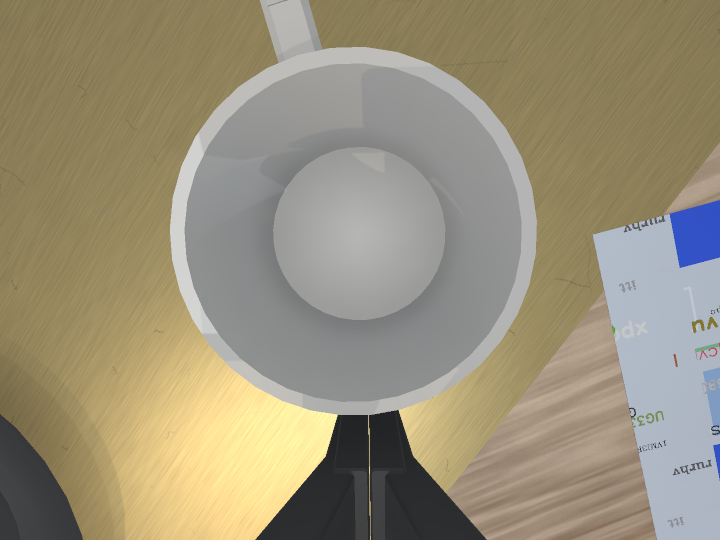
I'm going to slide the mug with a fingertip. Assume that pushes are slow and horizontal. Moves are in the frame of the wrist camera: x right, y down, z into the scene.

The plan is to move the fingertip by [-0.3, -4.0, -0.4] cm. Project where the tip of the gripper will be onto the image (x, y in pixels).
[359, 320]

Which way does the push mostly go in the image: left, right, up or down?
up

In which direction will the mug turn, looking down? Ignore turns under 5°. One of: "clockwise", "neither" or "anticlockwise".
neither
